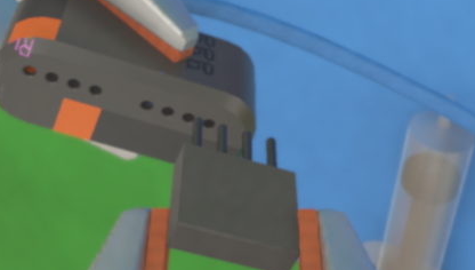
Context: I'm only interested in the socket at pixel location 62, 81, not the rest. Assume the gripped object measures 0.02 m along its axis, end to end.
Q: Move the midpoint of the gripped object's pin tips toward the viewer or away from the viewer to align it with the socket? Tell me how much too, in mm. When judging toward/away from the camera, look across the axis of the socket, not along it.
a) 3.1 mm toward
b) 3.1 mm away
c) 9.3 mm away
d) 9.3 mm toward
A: c
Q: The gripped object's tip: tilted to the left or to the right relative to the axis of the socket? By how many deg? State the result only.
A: 0°
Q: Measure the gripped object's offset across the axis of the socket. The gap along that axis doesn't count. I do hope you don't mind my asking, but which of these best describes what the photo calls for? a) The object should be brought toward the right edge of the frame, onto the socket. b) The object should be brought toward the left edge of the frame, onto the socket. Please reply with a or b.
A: b
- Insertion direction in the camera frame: [0.00, -0.54, 0.84]
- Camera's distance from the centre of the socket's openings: 13.0 cm
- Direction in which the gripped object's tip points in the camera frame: [0.00, -0.54, 0.84]
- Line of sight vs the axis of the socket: 40°
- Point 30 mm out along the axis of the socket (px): x=17, y=231
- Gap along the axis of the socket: 16.3 mm
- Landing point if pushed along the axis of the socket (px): x=235, y=59
